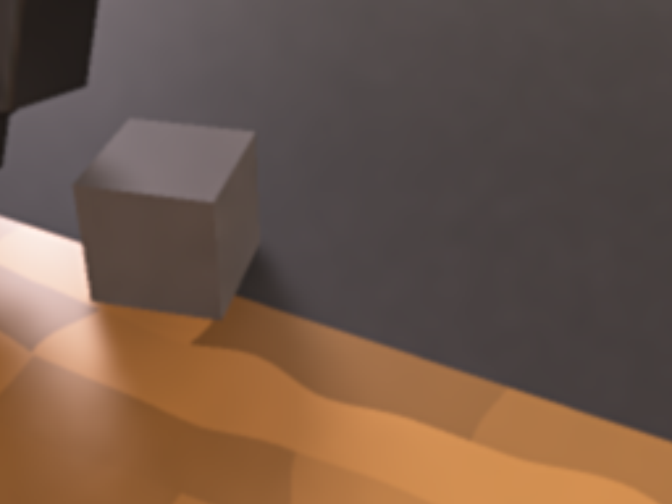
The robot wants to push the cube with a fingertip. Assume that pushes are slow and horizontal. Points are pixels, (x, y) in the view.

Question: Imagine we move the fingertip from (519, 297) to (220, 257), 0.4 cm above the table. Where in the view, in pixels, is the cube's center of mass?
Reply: (173, 216)

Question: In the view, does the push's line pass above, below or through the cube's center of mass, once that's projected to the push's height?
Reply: Through it

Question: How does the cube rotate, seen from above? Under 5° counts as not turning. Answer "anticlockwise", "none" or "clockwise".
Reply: none
